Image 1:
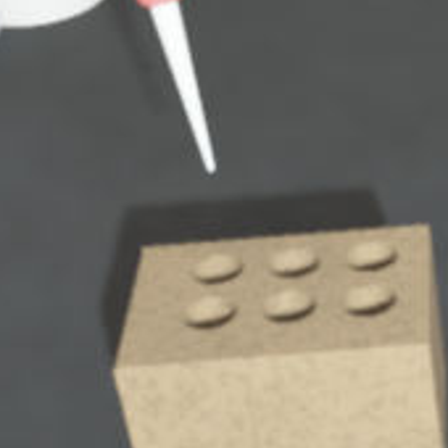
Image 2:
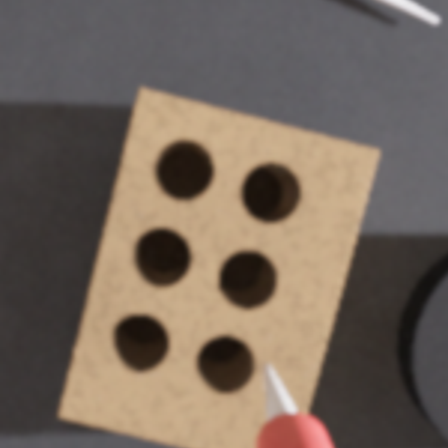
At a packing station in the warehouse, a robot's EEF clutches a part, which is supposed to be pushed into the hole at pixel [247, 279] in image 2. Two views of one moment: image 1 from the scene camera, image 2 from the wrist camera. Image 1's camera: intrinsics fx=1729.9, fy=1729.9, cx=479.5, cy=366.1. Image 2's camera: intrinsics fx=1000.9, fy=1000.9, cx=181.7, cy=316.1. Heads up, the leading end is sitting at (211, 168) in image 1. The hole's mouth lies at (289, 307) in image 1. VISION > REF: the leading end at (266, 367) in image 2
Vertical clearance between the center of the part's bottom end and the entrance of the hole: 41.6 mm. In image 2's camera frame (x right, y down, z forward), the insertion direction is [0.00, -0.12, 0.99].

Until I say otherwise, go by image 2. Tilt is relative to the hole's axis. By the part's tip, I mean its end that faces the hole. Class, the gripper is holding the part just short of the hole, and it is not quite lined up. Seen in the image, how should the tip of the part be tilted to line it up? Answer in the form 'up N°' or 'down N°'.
down 4.4°
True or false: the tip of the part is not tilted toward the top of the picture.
False
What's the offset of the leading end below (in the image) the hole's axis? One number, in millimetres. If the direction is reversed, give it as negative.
12
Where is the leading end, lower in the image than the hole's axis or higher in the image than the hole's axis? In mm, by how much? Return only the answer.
lower, 12 mm
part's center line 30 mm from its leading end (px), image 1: (176, 49)
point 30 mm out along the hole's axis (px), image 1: (270, 200)
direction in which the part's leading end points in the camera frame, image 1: [0.15, 0.78, 0.60]
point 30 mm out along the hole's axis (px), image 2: (258, 293)
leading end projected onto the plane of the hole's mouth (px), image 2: (250, 334)
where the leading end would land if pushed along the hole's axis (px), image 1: (240, 319)
